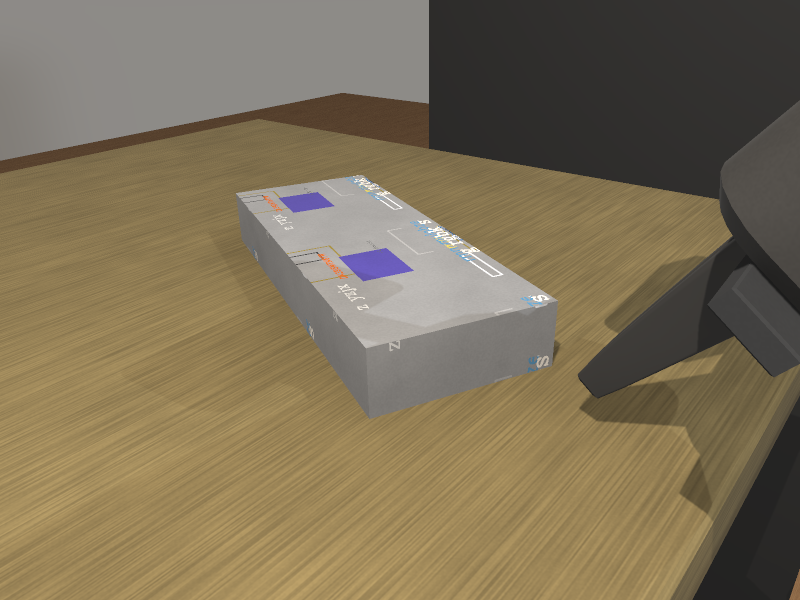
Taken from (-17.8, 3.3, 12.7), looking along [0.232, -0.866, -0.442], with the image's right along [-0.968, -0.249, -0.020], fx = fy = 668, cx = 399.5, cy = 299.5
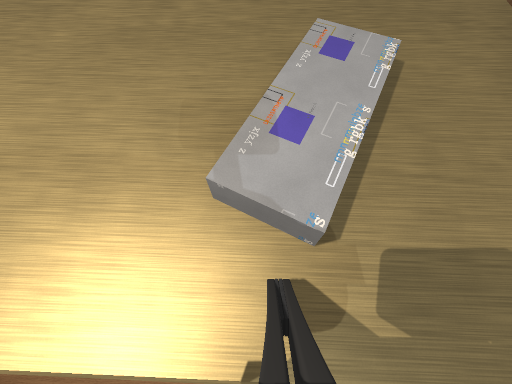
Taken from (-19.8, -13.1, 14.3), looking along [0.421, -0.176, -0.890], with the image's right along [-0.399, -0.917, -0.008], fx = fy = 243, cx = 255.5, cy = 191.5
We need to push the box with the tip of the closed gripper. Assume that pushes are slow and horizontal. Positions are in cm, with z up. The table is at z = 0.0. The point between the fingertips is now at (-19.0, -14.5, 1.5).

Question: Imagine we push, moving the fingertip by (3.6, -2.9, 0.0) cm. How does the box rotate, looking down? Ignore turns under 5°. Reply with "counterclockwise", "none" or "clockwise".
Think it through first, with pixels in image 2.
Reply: The push goes from (278, 286) to (296, 203).
In image 2, it goes mostly up.
The center of mass is at (316, 111).
The push's line passes through the center of mass.
Pushing up, through the center of mass, slides it with almost no turn.
Answer: none
